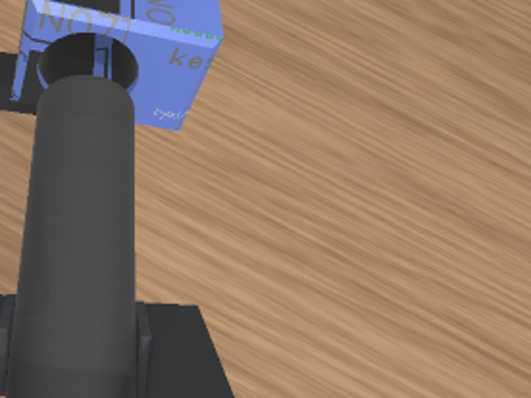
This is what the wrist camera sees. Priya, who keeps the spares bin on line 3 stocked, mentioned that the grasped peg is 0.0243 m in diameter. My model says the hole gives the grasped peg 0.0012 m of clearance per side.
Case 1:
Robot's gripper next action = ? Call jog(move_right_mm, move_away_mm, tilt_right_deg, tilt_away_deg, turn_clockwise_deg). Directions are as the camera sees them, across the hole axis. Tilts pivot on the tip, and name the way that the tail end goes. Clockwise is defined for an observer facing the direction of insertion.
jog(0.0, 0.0, 0, 0, 0)
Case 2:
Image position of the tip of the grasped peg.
(85, 110)
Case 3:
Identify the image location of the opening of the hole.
(88, 72)
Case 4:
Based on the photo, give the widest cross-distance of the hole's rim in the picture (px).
101
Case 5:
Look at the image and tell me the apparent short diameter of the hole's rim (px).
76
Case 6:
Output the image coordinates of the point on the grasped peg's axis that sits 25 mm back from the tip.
(81, 189)
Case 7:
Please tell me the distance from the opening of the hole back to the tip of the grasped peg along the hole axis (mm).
14.1
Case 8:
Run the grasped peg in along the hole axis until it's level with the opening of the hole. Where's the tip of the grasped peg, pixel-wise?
(88, 72)
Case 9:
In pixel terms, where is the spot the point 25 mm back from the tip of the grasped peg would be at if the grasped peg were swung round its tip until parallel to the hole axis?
(81, 188)
